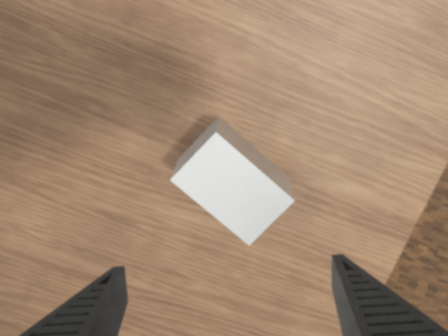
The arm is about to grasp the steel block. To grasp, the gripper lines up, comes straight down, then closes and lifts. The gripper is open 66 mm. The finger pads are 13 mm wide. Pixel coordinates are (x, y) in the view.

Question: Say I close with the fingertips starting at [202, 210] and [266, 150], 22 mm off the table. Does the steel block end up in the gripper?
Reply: Yes.
